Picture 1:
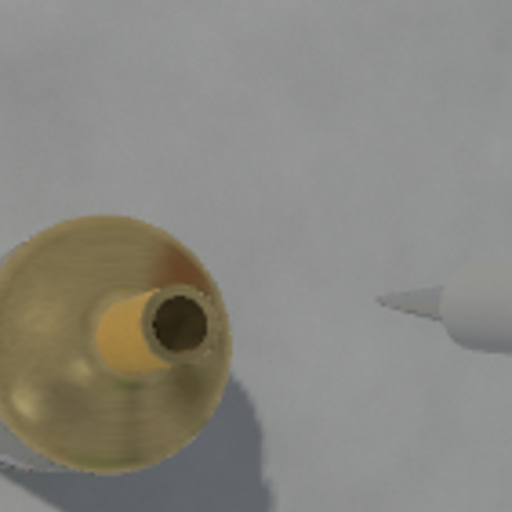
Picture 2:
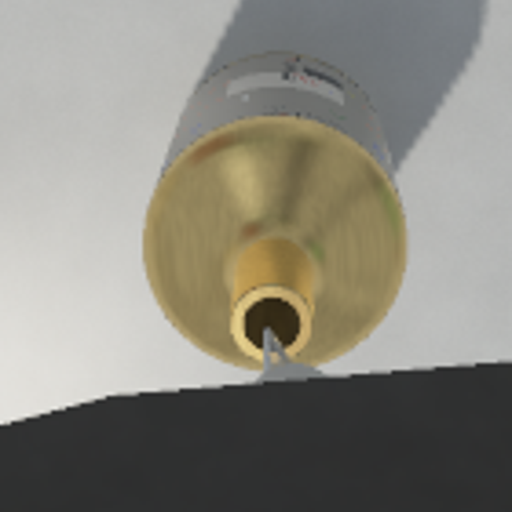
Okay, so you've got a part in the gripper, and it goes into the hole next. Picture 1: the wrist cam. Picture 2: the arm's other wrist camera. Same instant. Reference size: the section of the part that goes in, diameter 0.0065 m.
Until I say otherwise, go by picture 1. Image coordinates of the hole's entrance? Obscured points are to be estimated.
(180, 324)

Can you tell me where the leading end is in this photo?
(380, 300)

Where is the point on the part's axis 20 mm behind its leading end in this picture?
(451, 304)

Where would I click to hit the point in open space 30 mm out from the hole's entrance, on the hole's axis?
(246, 306)

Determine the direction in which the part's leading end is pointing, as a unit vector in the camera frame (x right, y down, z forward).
[-0.30, -0.12, 0.95]

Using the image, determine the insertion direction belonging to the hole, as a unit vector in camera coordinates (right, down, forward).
[-0.29, 0.00, 0.96]

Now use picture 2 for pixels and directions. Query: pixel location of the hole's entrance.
(271, 324)

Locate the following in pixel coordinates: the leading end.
(267, 333)

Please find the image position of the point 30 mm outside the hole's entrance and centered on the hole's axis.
(268, 392)

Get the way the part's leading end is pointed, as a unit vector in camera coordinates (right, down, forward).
[-0.12, -0.34, 0.93]

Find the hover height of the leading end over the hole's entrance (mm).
45 mm

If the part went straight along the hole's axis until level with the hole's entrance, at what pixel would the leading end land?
(272, 239)

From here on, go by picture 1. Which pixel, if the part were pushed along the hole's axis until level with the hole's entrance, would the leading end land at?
(261, 327)

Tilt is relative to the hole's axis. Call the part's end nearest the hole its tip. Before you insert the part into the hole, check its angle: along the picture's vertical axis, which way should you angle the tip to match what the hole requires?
Down

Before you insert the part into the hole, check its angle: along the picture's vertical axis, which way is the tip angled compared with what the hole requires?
Up

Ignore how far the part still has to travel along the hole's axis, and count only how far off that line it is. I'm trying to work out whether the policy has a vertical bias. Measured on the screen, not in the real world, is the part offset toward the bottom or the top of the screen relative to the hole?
Bottom

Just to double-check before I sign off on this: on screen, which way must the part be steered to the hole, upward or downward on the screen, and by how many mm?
Upward, 4 mm

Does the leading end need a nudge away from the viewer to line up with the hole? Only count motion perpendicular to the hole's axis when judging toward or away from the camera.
no

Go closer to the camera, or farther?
Closer.
